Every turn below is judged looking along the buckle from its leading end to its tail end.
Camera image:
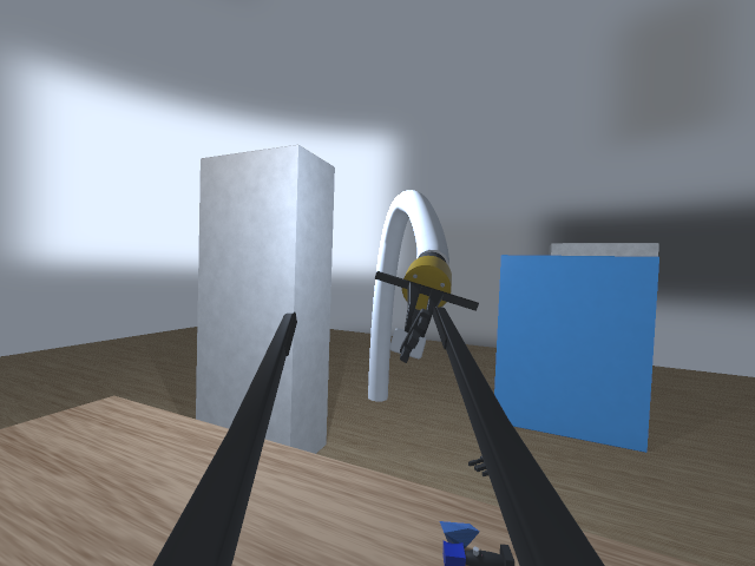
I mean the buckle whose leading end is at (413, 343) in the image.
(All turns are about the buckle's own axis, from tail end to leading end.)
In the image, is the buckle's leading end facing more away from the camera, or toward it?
Toward
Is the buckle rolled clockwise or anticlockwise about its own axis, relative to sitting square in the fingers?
Clockwise
